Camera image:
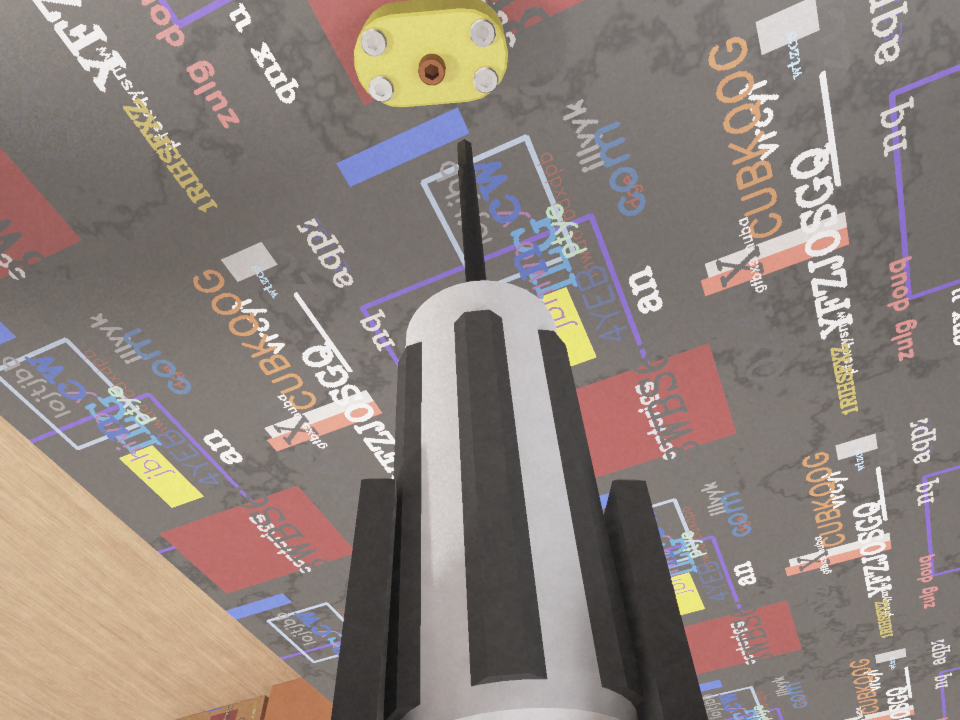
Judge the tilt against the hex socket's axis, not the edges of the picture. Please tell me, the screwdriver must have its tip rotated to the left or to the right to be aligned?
To the right.
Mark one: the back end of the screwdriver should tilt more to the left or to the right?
left
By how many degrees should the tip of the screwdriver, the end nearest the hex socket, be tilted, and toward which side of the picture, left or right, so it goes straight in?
2° to the right
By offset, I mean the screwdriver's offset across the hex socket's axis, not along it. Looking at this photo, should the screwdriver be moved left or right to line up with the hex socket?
It should be moved left.
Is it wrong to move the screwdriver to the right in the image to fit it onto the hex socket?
Yes
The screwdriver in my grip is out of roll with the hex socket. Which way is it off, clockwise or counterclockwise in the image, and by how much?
Clockwise, by 7°.
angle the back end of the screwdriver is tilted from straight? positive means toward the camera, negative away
-6°
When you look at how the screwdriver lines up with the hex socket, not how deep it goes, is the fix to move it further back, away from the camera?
No
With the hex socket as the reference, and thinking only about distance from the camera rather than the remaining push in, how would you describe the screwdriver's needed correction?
Closer to the camera
